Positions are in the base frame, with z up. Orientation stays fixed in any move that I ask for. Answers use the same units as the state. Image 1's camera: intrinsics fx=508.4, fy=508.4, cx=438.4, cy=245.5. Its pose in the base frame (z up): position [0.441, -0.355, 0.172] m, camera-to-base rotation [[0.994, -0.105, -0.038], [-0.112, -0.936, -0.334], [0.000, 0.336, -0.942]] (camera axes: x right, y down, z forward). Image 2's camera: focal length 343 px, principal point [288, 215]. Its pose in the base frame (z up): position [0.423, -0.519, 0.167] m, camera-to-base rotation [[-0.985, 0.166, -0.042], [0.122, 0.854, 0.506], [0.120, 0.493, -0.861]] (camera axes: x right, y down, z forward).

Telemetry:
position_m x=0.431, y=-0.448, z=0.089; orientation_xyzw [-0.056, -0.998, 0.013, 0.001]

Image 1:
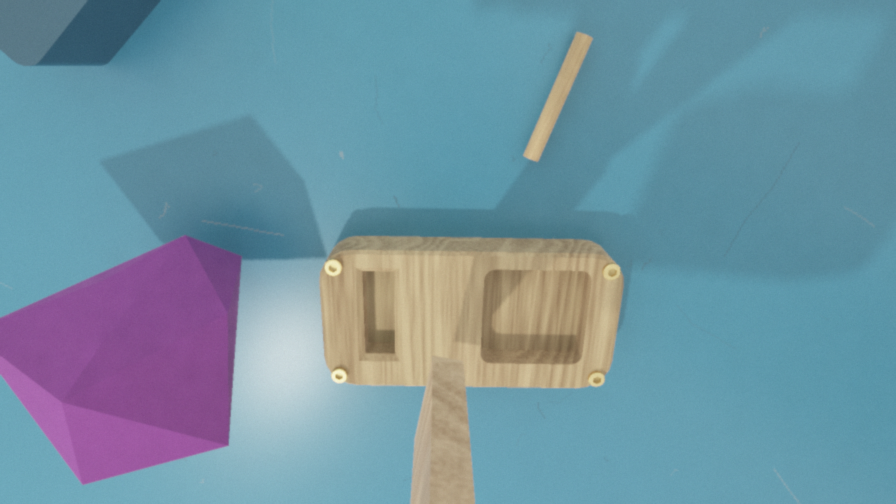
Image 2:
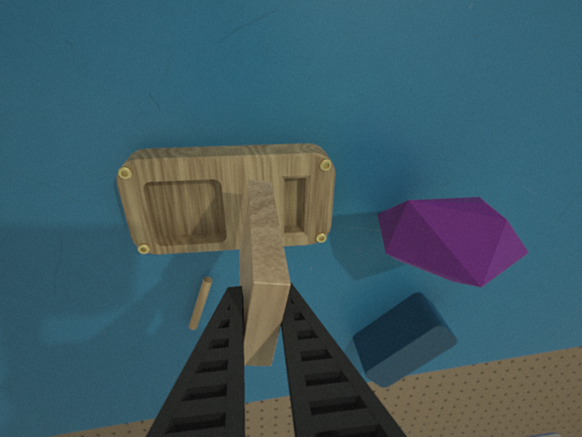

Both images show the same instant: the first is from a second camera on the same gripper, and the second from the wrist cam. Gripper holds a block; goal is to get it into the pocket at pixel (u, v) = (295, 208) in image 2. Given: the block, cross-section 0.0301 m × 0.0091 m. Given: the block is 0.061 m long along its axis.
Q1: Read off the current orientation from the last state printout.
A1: [-0.056, -0.998, 0.013, 0.001]
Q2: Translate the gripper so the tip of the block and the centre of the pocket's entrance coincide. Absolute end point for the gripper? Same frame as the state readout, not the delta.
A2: x=0.412, y=-0.432, z=0.062
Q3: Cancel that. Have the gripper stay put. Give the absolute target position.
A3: x=0.431, y=-0.448, z=0.089
